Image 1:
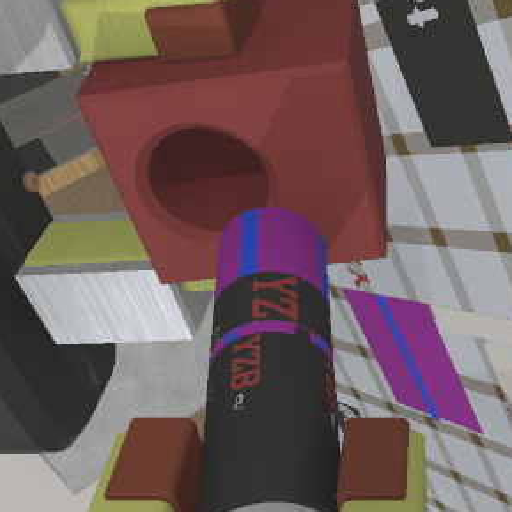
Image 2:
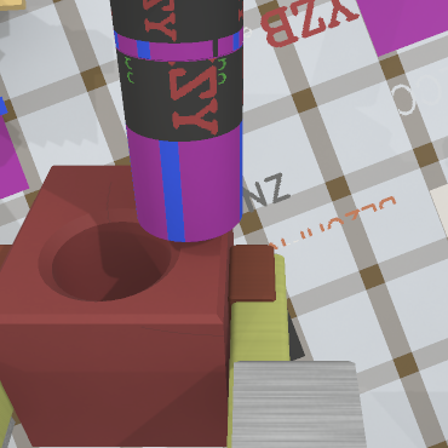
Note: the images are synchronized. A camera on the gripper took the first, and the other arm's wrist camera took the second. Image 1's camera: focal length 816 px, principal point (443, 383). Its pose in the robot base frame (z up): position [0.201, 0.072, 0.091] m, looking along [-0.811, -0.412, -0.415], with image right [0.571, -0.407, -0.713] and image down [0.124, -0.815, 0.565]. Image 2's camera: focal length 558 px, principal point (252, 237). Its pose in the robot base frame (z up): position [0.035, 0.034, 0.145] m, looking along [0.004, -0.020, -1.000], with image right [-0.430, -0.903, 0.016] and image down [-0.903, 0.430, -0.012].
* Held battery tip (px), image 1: (272, 250)
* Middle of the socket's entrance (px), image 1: (207, 187)
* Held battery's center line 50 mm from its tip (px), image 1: (272, 437)
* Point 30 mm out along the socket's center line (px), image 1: (180, 286)
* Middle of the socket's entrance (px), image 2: (110, 250)
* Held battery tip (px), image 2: (190, 213)
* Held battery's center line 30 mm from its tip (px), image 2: (181, 64)
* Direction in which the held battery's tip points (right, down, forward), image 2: [-0.01, 0.82, 0.57]
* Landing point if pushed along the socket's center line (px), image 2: (191, 221)
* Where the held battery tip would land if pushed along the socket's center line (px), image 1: (273, 244)
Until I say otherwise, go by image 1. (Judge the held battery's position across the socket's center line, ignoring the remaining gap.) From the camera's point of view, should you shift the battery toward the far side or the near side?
The near side
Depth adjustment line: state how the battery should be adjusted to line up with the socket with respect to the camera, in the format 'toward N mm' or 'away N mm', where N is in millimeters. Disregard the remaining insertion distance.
toward 9.3 mm
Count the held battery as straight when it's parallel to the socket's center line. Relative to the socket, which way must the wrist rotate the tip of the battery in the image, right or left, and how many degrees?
Right, 5 degrees
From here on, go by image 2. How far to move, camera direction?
5.3 mm toward the camera.
